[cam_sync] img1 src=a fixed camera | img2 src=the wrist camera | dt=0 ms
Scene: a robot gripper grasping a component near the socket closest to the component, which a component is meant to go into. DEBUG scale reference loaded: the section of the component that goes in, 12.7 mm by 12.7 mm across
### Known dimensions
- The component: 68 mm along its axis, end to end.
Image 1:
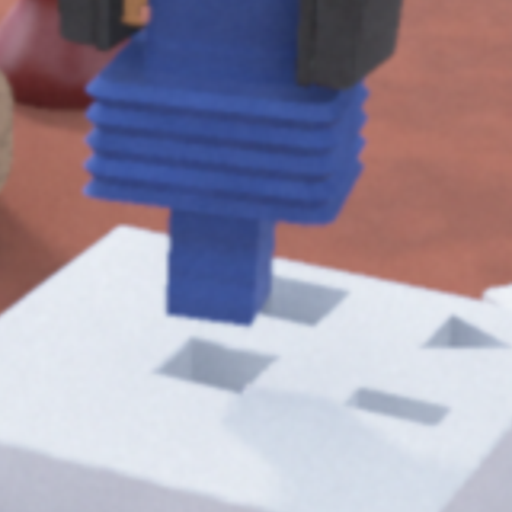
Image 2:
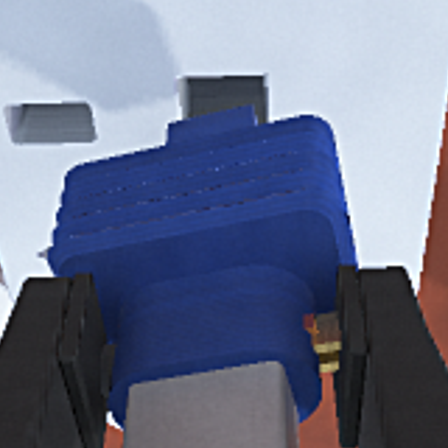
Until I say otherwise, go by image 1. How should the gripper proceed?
Roll the component 11.9 degrees clockwise, as seen from its back end. Then slide it straight in.
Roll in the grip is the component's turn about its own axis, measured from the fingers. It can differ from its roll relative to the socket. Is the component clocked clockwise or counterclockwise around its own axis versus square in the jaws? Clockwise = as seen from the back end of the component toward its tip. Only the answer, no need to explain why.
counterclockwise
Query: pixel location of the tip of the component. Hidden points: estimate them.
(218,306)
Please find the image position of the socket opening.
(215,364)
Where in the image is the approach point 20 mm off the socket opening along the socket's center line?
(220,236)
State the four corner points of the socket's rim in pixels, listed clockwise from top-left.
(152,372), (193,337), (277,356), (239,392)
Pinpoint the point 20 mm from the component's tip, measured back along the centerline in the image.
(225,174)
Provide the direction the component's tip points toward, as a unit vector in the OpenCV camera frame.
[-0.01, 0.92, 0.38]
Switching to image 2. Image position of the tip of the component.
(221,148)
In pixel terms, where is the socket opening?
(223,118)
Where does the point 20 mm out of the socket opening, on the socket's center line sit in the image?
(221,190)
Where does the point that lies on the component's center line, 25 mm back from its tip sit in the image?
(218,257)
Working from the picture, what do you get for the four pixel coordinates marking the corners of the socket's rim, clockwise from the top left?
(176,79), (265,76), (266,154), (184,157)
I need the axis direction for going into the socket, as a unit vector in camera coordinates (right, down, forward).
[-0.01, -0.74, 0.67]
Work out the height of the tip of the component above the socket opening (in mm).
9.3
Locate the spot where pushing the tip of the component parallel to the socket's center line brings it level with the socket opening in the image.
(222,116)
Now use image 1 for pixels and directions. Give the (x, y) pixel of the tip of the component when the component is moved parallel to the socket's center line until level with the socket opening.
(216,365)
